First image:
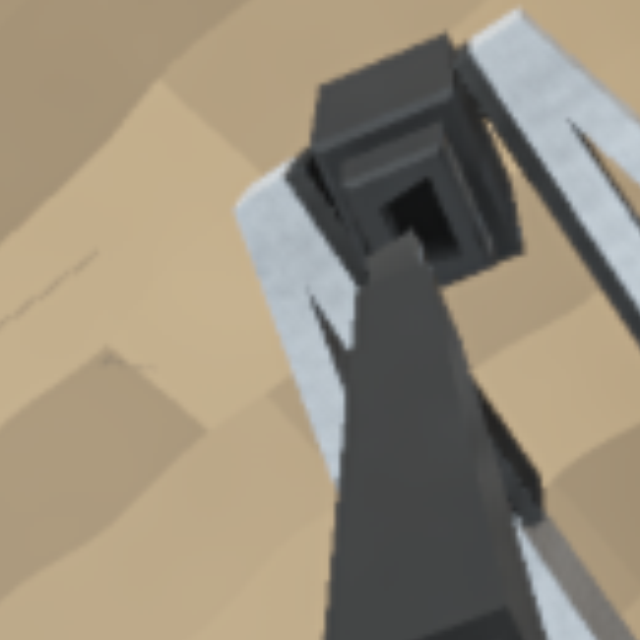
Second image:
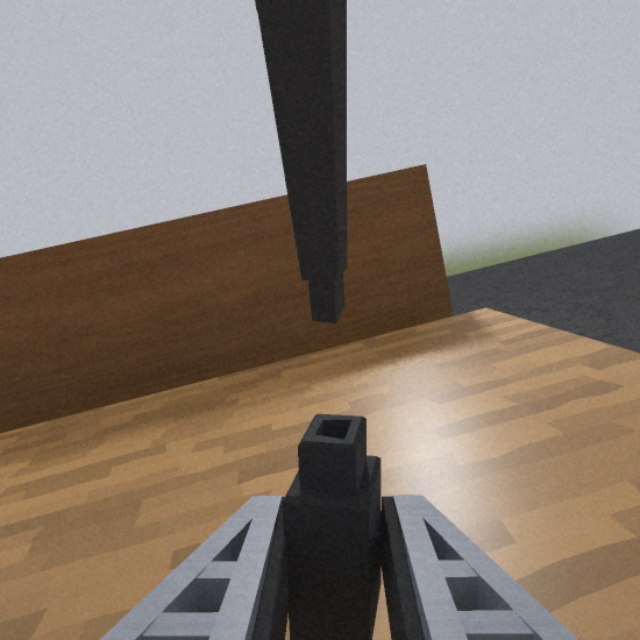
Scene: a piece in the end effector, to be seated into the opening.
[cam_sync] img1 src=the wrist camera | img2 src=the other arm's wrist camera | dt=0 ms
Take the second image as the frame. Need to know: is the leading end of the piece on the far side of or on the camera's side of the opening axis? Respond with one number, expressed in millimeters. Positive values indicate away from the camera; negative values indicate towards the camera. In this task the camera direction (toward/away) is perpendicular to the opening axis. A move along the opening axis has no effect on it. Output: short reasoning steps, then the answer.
The second image: leading end at [328, 315], opening at [333, 427]
The first image: leading end at [404, 273], opening at [419, 227]
Let g be the gap along the axis, d the offset away from the second image's camera, and s the offset to the right in the second image
s ≈ -0.2 mm
In the second image it looks 11.5 mm out along the axis: 0.91 g + 0.42 d = 11.5
In the first image it looks 2.3 mm out along the axis: 0.26 g - 0.81 d - 0.53 s = 2.3
Solving: g = 12.1 mm, d = 1.2 mm
Final answer: 1.2

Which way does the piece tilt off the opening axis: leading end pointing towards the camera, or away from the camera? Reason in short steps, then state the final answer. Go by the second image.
If it were straight, the piece would be seen about 77° from end-on
It's seen about 68° from end-on
Its rear end leans 77 - 68 = 9° towards the camera, so its leading end points away from the camera
Final answer: Away

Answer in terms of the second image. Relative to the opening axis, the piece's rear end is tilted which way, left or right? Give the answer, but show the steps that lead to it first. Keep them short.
Leading end at [328, 315]
20 mm back along its center line: [311, 107]
If it were straight, that would be at [322, 108]
The difference has a component of 10.3 px left
At about 10.92 px/mm, that's 10.3 / 10.92 = 0.9 mm
Its rear end leans asin(0.9 / 20) = 3° that way, so its leading end points right
Final answer: Left
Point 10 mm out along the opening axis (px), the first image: [420, 277]
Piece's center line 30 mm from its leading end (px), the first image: [442, 596]
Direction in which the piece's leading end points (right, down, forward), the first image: [-0.11, -0.44, 0.89]
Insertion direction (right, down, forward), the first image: [-0.06, -0.30, 0.95]
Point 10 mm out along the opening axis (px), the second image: [331, 338]
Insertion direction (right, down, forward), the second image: [0.02, 0.96, 0.26]
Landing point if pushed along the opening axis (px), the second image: [331, 423]
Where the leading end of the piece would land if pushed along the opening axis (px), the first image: [403, 212]

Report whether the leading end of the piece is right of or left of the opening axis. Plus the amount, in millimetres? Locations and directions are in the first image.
Left, 0.8 mm

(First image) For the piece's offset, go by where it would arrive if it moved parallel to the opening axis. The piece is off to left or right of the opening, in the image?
Left
